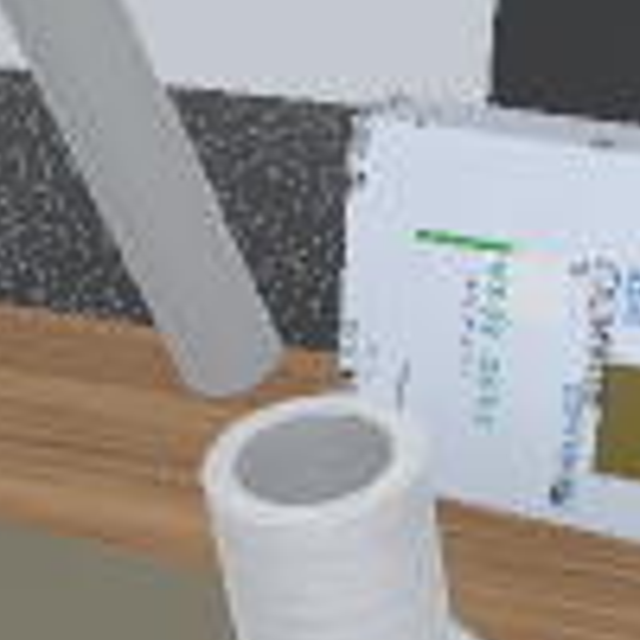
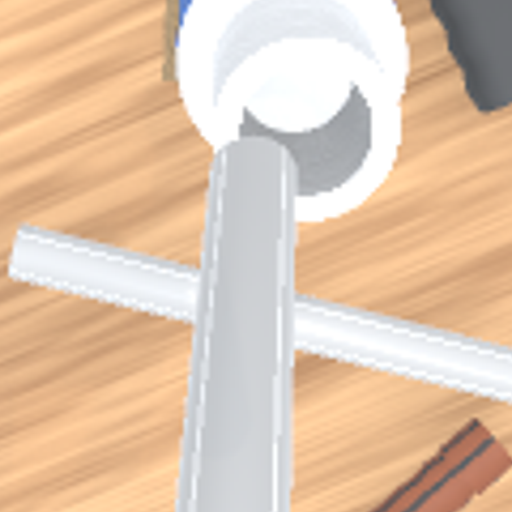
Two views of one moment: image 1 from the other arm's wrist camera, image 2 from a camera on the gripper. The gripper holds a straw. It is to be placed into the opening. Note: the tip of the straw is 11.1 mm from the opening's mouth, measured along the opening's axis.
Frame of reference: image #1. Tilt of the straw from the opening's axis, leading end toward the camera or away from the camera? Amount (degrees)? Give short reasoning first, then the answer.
If it were straight, the straw would be seen about 59° from end-on
It's seen about 54° from end-on
Its back end leans 59 - 54 = 5° toward the camera, so its leading end points away from the camera
Final answer: 5° away
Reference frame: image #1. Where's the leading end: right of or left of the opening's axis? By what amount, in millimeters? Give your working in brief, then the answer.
Leading end at [233, 362], opening at [313, 457]
Gap along the axis ≈ 11.1 mm
Pushed straight in, it lands at [250, 448]
Its miss has a component of 59.9 px left
Scale that way ≈ 9.28 px/mm
Offset = 59.9 / 9.28 = 6.5 mm
Final answer: 6.5 mm left
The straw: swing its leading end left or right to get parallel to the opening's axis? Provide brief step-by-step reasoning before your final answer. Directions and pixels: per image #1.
Leading end at [233, 362]
30 mm back along its center line: [124, 133]
If it were straight, that would be at [181, 102]
The difference has a component of 60.6 px left
At about 10.37 px/mm, that's 60.6 / 10.37 = 5.8 mm
Its back end leans asin(5.8 / 30) = 11° that way, so its leading end points right
Final answer: Left
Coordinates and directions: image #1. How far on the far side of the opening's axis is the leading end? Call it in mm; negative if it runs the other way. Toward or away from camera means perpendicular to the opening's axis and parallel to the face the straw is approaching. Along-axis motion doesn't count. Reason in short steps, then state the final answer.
Image #1: leading end at [233, 362], opening at [313, 457]
Image #2: leading end at [253, 174], opening at [306, 131]
Let g be the gap along the axis, d the offset away from image #1's camera, and s the offset to the right in image #1
s ≈ -6.5 mm
In image #1 it looks 11.3 mm out along the axis: 0.83 g + 0.56 d + 0.01 s = 11.3
In image #2 it looks 3.6 mm out along the axis: 0.28 g - 0.8 d - 0.53 s = 3.6
Solving: g = 11.2 mm, d = 3.7 mm
Final answer: 3.7
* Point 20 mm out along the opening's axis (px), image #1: [284, 296]
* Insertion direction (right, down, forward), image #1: [0.16, 0.83, 0.53]
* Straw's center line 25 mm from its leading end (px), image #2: [246, 288]
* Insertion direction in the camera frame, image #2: [-0.03, -0.46, 0.89]
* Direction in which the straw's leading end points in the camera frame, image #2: [0.03, -0.64, 0.77]
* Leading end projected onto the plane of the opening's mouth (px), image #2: [250, 147]
